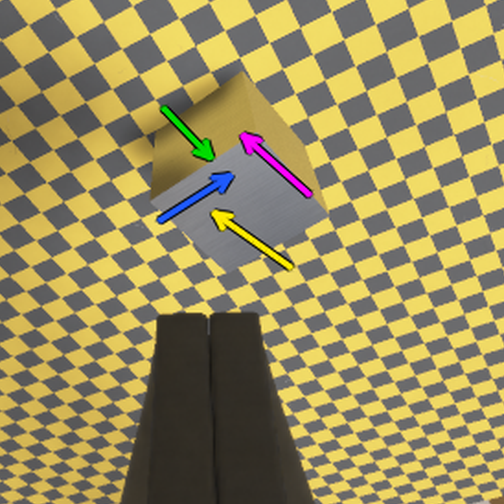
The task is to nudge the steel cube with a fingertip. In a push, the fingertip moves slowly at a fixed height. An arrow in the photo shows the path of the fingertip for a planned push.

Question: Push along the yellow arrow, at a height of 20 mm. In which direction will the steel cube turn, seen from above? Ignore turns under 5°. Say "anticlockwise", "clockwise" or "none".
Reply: clockwise
